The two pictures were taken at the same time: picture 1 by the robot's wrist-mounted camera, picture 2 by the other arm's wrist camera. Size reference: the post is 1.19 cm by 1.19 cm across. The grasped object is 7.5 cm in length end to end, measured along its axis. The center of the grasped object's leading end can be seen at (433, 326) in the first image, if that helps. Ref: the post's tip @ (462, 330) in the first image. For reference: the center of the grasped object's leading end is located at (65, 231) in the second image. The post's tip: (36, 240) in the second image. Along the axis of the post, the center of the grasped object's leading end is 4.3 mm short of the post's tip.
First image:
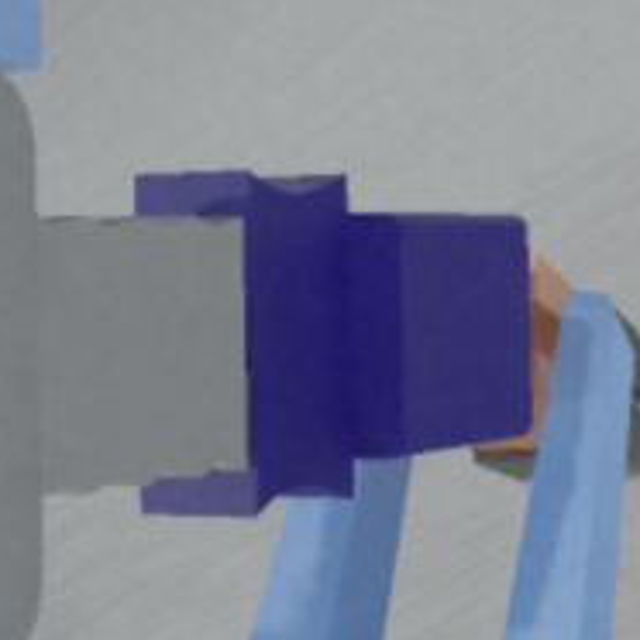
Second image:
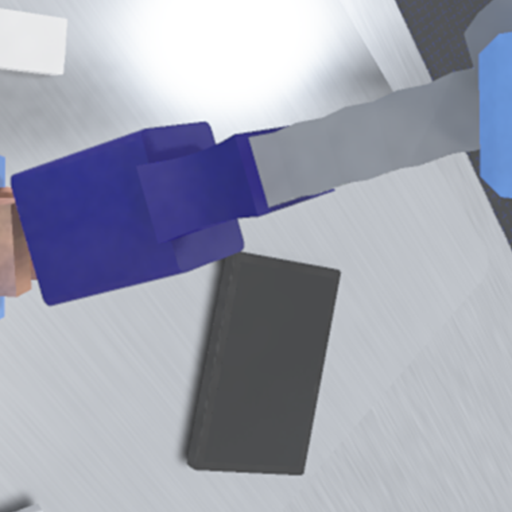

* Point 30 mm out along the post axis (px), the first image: (380, 276)
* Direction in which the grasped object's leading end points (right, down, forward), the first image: [0.43, 0.02, 0.90]
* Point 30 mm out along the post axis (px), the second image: (259, 252)
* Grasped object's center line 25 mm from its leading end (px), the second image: (232, 181)
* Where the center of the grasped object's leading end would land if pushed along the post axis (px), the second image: (35, 229)
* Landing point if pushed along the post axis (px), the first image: (443, 333)
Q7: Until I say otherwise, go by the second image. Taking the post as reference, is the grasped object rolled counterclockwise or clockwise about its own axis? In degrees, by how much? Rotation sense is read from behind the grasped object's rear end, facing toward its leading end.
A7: Clockwise, 4°
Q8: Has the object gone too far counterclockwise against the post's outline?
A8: No
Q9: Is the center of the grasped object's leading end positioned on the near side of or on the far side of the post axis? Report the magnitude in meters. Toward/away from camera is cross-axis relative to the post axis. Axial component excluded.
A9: Near side, 0.0004 m
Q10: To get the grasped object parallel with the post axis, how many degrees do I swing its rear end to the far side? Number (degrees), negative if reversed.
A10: 12
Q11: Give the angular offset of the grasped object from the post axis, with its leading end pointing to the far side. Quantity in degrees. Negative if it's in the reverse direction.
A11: 12
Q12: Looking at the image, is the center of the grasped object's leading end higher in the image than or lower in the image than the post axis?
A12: Higher
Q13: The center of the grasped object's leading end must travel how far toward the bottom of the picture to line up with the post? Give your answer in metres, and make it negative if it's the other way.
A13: 0.0014
